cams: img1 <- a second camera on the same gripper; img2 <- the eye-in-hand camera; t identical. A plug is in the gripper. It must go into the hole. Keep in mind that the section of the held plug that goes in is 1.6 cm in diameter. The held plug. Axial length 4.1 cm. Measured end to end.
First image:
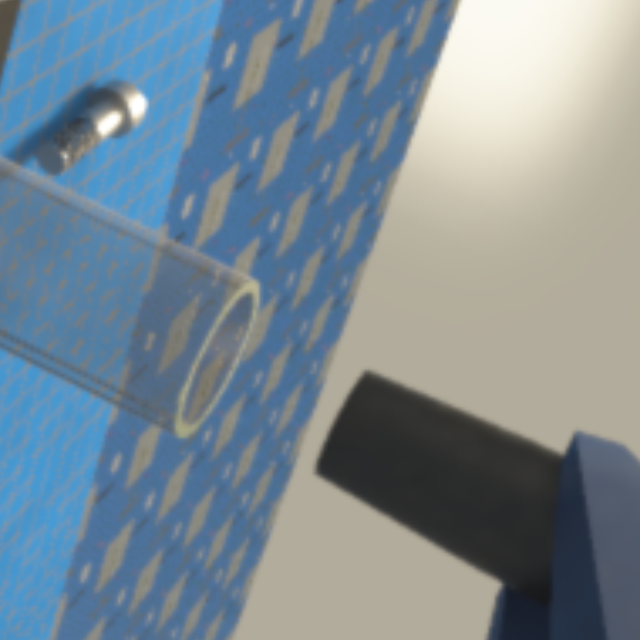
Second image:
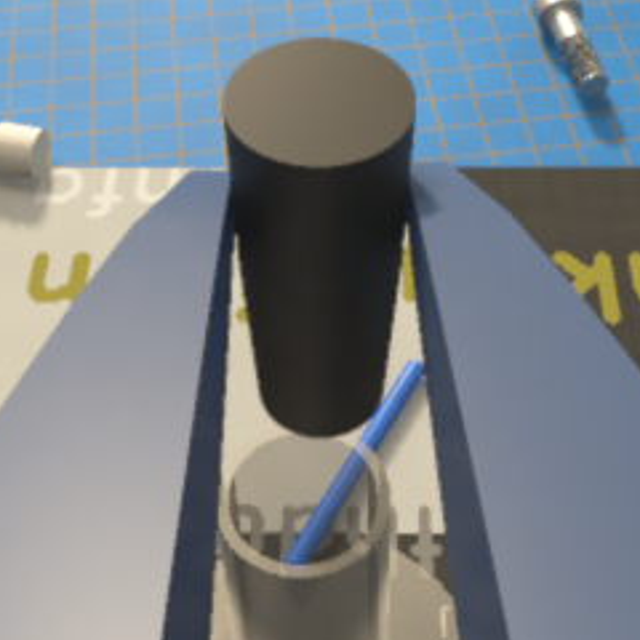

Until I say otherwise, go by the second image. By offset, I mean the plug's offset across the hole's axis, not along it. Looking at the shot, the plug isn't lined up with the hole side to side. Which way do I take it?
Left
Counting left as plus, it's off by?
-2.6 mm
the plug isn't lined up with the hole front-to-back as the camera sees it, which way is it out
back, away from the camera
